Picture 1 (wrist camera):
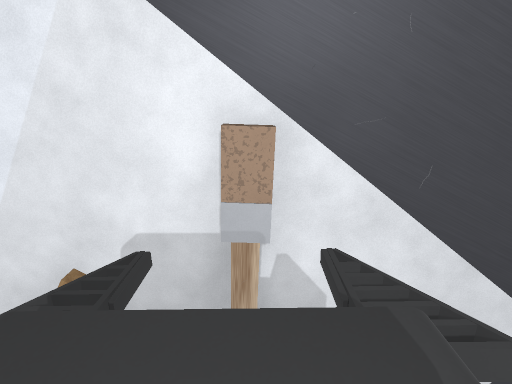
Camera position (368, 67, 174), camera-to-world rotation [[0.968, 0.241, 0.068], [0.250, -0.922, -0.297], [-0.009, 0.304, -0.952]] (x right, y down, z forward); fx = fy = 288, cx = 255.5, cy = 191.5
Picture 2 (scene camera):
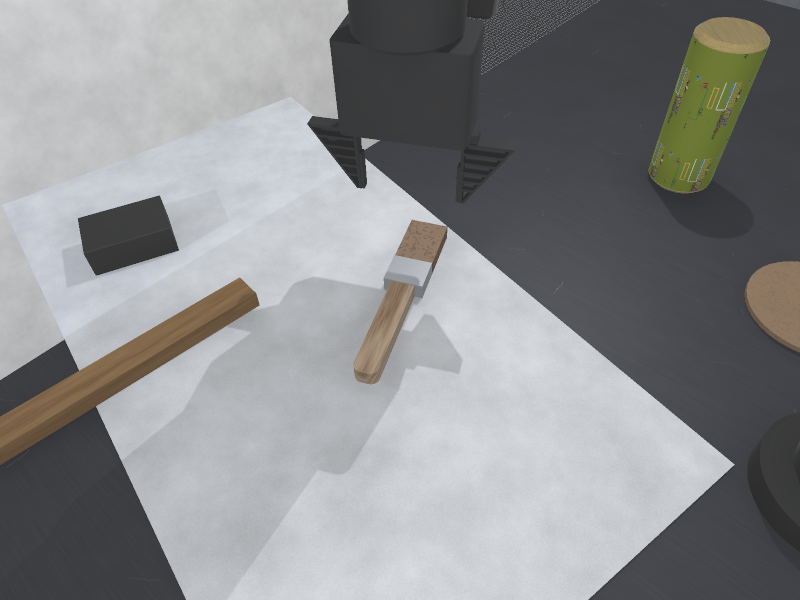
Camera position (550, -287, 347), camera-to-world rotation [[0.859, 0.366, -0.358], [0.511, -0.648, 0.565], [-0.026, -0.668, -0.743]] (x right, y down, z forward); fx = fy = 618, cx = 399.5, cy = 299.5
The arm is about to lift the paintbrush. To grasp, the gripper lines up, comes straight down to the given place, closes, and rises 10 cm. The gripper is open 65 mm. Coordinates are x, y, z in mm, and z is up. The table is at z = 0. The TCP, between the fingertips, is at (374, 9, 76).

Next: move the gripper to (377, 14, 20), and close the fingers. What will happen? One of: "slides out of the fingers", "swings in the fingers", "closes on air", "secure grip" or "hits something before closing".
closes on air

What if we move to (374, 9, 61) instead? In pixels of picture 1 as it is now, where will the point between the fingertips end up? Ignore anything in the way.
(238, 238)

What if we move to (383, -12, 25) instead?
(248, 246)

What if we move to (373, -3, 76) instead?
(224, 281)

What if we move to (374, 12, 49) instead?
(241, 221)
